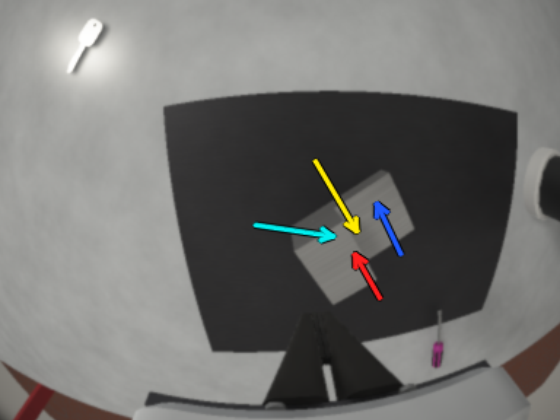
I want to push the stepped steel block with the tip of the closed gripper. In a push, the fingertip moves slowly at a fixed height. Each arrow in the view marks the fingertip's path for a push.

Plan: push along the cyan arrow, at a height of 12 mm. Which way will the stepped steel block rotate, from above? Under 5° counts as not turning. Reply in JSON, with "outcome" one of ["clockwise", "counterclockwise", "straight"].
{"outcome": "straight"}

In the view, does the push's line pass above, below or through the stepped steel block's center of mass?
Through it

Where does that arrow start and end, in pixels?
From [255, 225] to [333, 236]
